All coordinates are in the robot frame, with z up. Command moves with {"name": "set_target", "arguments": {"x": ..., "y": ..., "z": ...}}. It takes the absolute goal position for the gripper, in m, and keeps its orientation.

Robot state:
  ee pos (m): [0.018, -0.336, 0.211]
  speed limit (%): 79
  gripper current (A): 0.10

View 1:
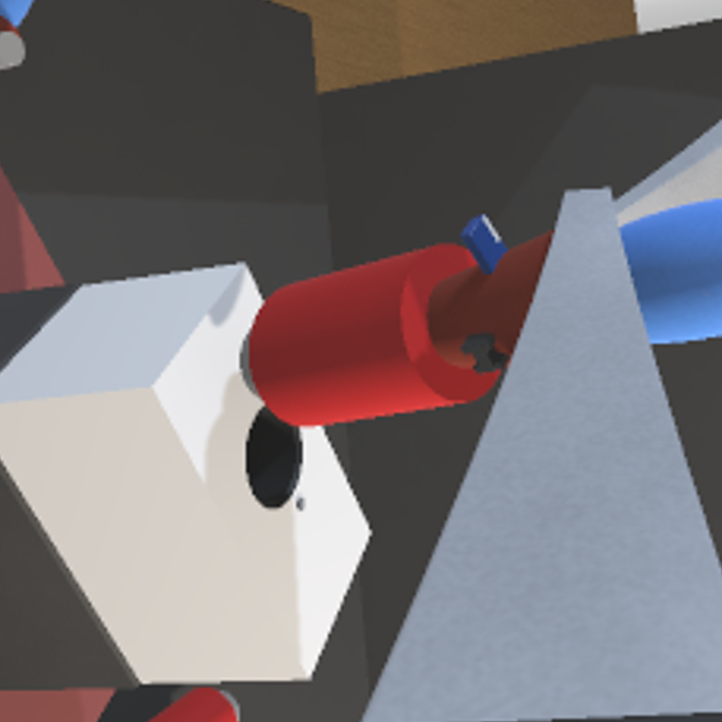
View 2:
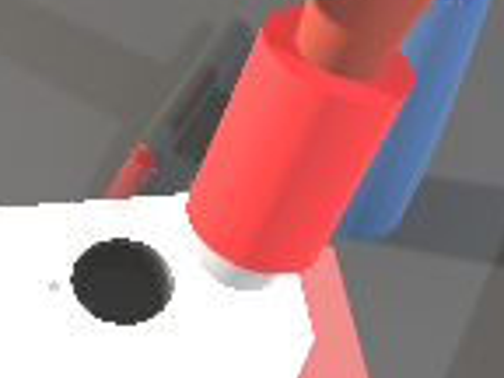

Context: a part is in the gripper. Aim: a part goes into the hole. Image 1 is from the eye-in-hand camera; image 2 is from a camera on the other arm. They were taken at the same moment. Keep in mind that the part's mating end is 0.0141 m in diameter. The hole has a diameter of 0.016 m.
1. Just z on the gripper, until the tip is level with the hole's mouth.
{"name": "set_target", "arguments": {"x": 0.018, "y": -0.336, "z": 0.205}}
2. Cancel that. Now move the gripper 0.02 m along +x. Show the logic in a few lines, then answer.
Now at [0.018, -0.336, 0.211]
Move by [0.020, 0.000, 0.000]
x: 0.018 + 0.020 = 0.038
y: -0.336 + 0.000 = -0.336
z: 0.211 + 0.000 = 0.211
So: {"name": "set_target", "arguments": {"x": 0.038, "y": -0.336, "z": 0.211}}
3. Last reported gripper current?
0.10 A
